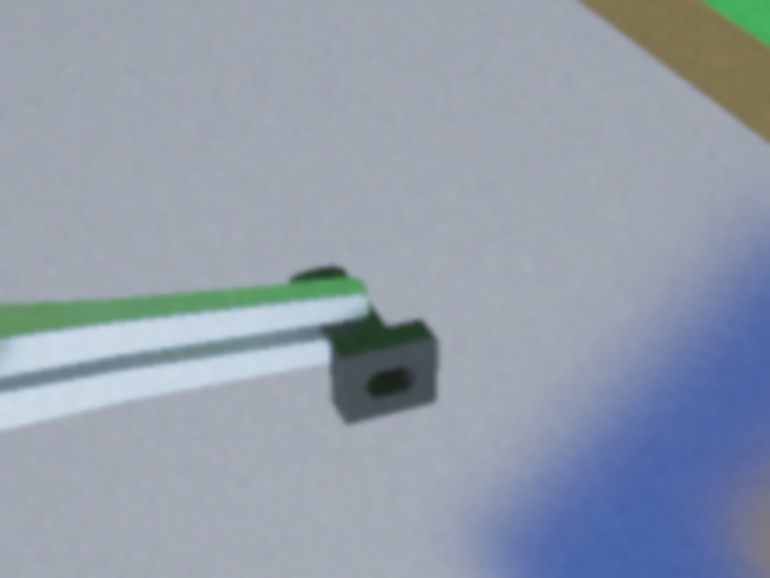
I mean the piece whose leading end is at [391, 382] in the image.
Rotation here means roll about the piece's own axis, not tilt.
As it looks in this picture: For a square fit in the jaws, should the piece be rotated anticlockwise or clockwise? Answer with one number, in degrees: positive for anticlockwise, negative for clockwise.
7
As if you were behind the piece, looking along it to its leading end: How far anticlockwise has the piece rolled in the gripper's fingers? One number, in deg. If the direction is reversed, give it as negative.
7
